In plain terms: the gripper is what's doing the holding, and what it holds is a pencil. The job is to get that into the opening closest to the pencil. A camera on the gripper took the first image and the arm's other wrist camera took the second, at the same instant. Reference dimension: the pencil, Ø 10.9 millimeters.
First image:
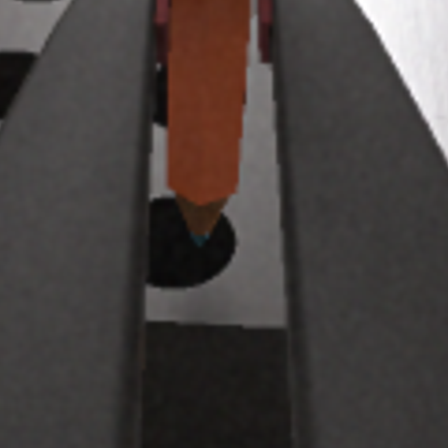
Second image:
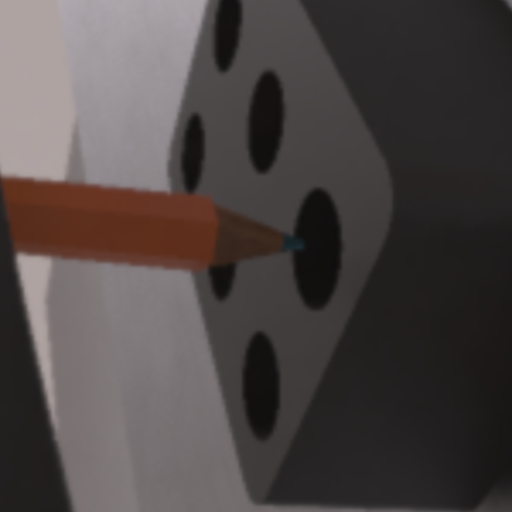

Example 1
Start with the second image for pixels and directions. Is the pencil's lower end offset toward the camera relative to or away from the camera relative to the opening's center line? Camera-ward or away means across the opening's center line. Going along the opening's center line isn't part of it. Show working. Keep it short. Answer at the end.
The second image: leading end at (302, 244), opening at (315, 249)
The first image: leading end at (199, 243), opening at (174, 240)
Let g be the gap along the axis, d the offset away from the second image's camera, and s the offset downward in the second image
s ≈ -0.6 mm
In the second image it looks 1.8 mm out along the axis: 0.92 g + 0.38 d = 1.8
In the first image it looks 3.6 mm across the axis (right is positive): -0.57 d - 0.82 s = 3.6
Solving: g = 4.2 mm, d = -5.5 mm
Answer: toward
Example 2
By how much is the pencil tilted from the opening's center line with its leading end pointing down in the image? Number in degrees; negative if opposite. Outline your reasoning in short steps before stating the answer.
Leading end at (302, 244)
30 mm back along its center line: (92, 223)
If it were straight, that would be at (91, 233)
The difference has a component of 10.6 px up in the image
At about 7.18 px/mm, that's 10.6 / 7.18 = 1.5 mm
Its rear end leans asin(1.5 / 30) = 3° that way, so its leading end points down in the image
Answer: 3
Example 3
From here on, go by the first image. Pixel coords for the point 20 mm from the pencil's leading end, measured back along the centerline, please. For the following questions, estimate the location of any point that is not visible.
(204, 143)
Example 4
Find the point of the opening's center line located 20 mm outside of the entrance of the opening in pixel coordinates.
(170, 146)
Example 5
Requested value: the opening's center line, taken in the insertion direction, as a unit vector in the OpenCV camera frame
[0.00, 0.82, 0.57]
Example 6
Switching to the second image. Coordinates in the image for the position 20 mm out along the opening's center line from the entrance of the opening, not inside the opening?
(181, 242)
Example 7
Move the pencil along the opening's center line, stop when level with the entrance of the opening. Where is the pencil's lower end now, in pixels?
(331, 245)
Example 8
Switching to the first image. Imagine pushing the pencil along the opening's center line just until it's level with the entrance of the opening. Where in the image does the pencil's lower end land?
(200, 261)
